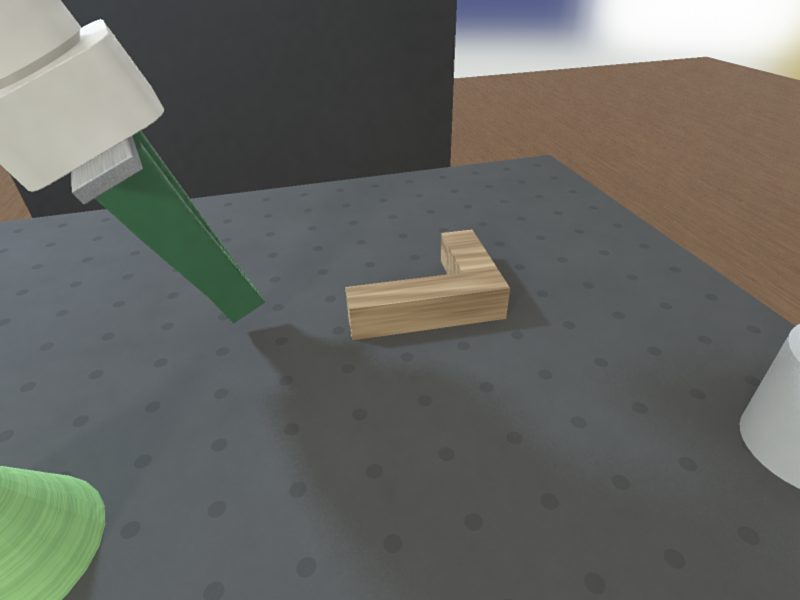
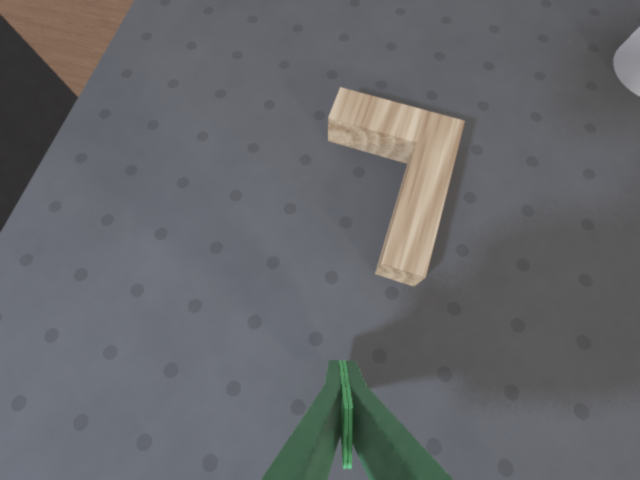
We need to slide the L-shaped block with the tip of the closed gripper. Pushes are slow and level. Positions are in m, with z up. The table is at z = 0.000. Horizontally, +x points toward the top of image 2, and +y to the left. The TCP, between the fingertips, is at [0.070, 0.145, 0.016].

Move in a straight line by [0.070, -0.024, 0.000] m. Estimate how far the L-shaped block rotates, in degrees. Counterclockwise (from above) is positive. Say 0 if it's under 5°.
0

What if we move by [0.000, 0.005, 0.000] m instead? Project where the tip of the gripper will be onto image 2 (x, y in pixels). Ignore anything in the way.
[330, 383]

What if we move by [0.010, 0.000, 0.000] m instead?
[341, 359]

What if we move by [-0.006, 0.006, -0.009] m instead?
[328, 395]
